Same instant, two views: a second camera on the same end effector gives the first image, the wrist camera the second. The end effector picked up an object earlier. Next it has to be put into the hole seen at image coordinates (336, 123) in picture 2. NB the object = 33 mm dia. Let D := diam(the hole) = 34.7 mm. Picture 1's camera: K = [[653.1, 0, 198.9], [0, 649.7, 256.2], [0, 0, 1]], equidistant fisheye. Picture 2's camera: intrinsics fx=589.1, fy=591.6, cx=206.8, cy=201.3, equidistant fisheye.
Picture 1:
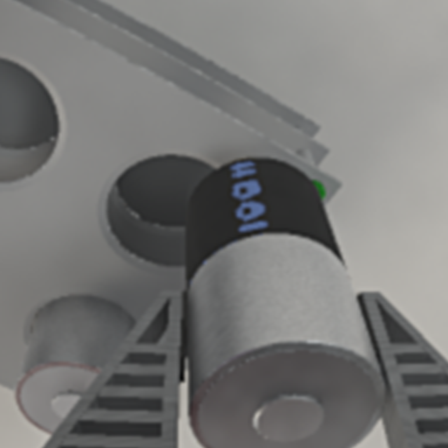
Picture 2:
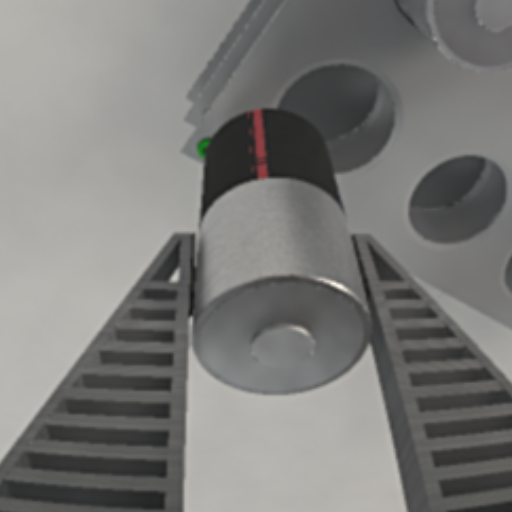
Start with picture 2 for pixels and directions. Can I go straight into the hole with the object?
No. Shift the object 21.1 mm right. Then guide it straight in.
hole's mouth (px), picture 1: (172, 216)
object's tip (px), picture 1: (254, 218)
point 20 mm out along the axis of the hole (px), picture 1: (168, 261)
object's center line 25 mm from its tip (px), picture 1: (266, 282)
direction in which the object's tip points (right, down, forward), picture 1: [-0.02, -0.58, 0.82]
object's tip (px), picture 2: (266, 164)
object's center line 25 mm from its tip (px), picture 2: (272, 222)
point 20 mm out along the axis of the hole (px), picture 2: (351, 161)
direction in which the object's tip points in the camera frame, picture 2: [0.03, -0.58, 0.82]
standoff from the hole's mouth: 11.3 mm
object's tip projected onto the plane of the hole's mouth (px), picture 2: (263, 143)
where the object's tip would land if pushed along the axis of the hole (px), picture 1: (251, 194)
